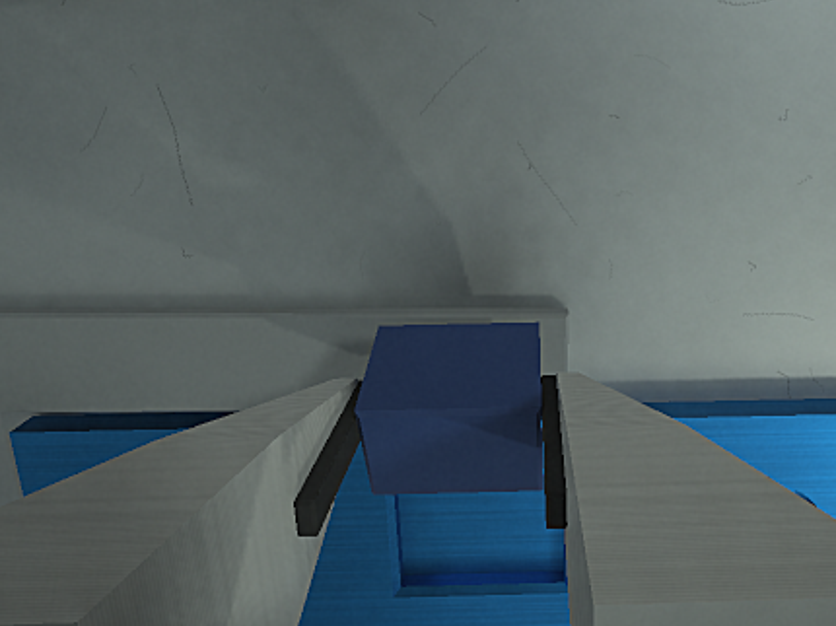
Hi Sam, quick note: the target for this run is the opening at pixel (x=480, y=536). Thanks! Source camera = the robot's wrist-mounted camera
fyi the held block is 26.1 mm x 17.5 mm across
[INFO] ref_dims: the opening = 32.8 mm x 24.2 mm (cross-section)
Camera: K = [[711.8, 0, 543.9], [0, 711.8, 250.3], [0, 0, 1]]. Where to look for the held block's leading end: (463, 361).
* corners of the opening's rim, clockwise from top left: (391, 483), (564, 479), (564, 587), (399, 591)
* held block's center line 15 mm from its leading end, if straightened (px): (454, 402)
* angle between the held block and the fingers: 17.6 degrees
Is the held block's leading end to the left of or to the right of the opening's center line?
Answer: left
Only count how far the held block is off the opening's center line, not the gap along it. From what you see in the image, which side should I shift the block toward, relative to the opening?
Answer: The right
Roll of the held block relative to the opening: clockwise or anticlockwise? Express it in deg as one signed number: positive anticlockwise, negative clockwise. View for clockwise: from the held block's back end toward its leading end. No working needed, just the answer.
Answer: 0.4
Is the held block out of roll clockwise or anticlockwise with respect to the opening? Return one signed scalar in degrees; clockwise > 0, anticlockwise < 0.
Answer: -0.4
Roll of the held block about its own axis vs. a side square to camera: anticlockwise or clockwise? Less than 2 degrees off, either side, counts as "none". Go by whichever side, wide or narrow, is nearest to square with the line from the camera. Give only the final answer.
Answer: anticlockwise
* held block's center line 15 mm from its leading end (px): (455, 427)
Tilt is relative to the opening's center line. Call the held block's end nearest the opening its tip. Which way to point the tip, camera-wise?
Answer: Away from the camera.
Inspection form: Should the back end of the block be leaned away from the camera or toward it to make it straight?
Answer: The back end should be leaned 17.4° toward the camera.
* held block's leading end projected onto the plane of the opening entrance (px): (467, 344)
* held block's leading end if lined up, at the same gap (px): (477, 564)
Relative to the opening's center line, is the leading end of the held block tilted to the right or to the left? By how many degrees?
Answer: 2.6 degrees left
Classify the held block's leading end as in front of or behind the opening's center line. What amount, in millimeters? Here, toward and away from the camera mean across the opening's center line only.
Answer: 39.5 mm in front
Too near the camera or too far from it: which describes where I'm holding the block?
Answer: Too near the camera.
